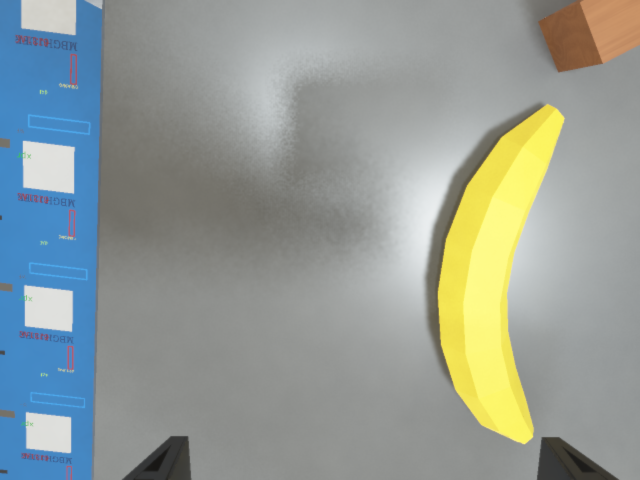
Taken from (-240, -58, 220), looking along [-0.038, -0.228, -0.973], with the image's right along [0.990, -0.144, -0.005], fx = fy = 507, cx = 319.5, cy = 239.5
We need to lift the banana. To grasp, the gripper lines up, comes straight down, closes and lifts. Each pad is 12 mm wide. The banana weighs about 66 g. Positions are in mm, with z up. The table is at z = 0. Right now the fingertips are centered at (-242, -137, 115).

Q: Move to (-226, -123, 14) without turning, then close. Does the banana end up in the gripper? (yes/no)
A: no

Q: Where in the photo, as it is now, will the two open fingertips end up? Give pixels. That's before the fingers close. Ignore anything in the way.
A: (280, 271) and (476, 271)

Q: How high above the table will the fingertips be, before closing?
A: 14 mm

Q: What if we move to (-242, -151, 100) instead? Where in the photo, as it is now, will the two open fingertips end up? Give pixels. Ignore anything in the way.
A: (213, 468) and (518, 468)

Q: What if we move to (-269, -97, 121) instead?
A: (15, 328) and (410, 328)

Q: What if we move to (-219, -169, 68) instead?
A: (309, 442) and (553, 442)
